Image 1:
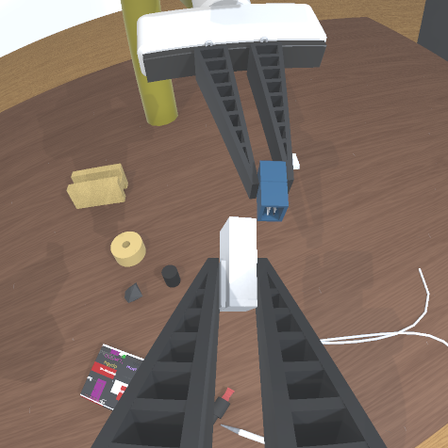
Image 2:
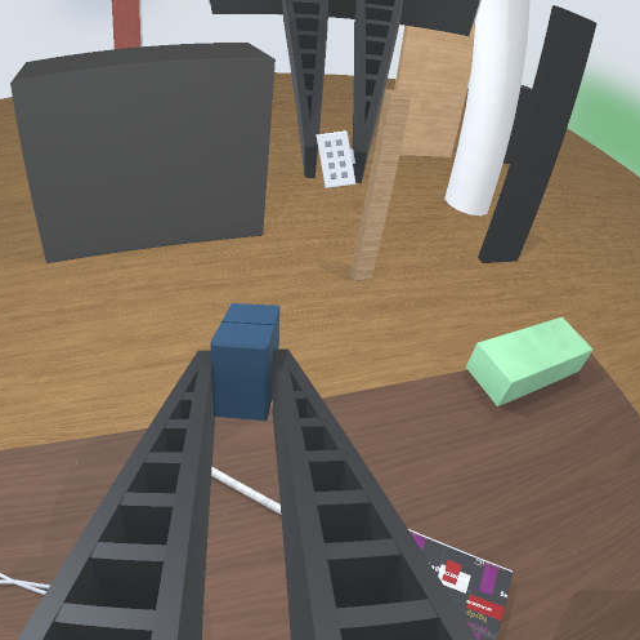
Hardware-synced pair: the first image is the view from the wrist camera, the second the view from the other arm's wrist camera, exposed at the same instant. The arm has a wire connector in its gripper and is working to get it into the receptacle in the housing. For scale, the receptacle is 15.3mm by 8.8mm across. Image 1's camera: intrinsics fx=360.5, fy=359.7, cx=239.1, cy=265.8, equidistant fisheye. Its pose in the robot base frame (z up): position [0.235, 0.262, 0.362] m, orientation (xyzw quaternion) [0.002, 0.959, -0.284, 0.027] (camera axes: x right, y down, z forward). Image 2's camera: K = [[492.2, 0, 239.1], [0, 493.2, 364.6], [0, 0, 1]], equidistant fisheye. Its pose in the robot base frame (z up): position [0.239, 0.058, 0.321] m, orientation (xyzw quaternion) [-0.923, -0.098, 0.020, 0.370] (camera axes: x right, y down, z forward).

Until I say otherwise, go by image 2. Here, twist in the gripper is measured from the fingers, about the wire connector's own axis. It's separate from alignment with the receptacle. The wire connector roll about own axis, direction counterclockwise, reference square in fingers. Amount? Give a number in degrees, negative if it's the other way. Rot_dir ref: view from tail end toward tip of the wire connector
-14

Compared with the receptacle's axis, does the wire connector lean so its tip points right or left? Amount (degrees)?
0°

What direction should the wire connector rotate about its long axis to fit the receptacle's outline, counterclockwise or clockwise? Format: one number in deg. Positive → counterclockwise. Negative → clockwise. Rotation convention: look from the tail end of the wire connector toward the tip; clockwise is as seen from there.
11

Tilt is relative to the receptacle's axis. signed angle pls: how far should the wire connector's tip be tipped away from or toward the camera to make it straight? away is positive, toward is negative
+2°

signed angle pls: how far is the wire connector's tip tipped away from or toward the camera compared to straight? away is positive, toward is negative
-2°

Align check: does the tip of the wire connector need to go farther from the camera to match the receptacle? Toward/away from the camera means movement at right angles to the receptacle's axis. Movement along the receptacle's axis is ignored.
yes

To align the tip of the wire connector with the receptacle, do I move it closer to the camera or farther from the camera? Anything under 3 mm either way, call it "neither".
farther

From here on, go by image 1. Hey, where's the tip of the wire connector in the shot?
(236, 224)

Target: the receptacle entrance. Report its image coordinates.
(272, 214)

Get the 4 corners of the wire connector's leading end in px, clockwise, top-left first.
(229, 216), (255, 218), (243, 232), (219, 231)

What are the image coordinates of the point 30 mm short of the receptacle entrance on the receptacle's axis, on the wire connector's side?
(274, 276)

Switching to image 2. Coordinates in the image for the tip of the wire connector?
(336, 159)

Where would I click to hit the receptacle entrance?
(255, 338)

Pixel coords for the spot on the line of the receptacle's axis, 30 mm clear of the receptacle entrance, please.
(269, 299)

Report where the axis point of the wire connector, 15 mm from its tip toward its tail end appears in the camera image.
(335, 158)

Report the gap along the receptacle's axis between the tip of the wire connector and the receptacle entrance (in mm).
23.4

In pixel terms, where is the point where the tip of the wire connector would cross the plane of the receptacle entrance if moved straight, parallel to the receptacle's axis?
(337, 165)

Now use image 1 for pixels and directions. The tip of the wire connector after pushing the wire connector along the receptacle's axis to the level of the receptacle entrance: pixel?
(236, 163)
